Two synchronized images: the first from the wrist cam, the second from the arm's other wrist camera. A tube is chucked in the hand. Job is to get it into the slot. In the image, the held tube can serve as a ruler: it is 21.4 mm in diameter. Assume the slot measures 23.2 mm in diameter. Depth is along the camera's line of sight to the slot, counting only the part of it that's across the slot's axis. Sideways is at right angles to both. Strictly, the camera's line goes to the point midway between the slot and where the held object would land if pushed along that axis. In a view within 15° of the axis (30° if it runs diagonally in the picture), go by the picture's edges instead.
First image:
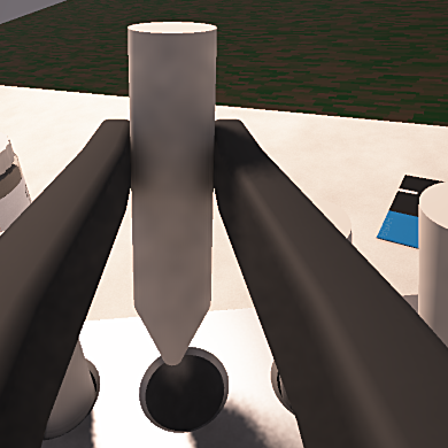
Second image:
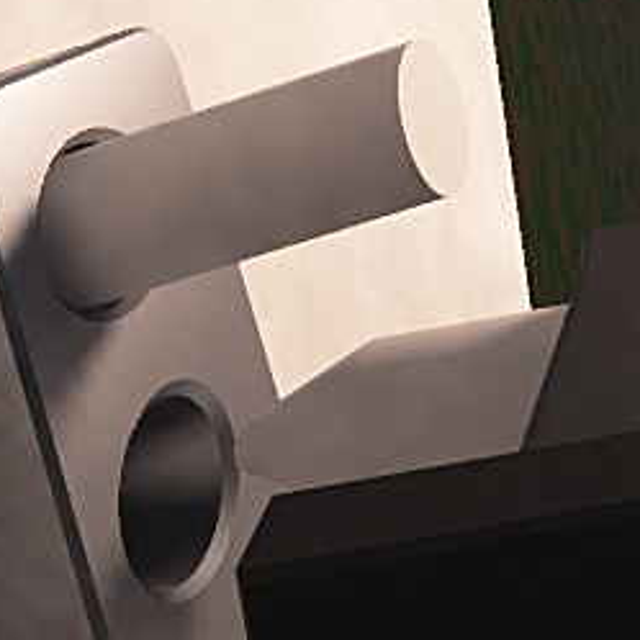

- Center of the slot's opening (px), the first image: (183, 386)
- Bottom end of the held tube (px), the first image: (172, 358)
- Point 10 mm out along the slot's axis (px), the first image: (178, 360)
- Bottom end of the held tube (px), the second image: (242, 447)
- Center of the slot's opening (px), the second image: (182, 485)
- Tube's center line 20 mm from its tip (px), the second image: (380, 423)
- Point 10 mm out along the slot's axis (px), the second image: (245, 467)
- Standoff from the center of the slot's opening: 9 mm
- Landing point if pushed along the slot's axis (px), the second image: (186, 463)
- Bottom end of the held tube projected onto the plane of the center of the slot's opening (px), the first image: (177, 380)
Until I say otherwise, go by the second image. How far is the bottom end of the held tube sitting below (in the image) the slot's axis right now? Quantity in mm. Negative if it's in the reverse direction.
-2
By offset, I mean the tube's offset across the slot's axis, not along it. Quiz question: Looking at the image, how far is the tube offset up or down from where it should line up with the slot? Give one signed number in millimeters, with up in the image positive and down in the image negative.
+2 mm
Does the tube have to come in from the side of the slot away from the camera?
Yes
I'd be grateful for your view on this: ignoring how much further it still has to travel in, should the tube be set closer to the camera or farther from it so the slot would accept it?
closer
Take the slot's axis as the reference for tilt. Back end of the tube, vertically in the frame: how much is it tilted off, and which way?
5°, down
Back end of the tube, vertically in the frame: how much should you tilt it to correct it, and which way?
5°, up
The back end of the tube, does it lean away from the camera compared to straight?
Yes
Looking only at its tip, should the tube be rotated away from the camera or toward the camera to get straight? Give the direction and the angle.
Away from the camera, 10°
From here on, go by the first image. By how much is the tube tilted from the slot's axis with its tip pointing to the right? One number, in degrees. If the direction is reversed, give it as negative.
-11
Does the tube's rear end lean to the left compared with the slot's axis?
No
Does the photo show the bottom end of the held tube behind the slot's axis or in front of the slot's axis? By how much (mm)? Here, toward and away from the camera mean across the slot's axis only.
Behind, 2 mm
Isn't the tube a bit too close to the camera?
No
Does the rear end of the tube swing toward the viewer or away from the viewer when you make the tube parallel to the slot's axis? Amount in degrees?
Toward, 5°
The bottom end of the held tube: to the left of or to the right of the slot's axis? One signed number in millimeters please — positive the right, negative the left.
-1
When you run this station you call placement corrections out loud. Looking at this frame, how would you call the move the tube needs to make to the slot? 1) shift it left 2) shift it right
2
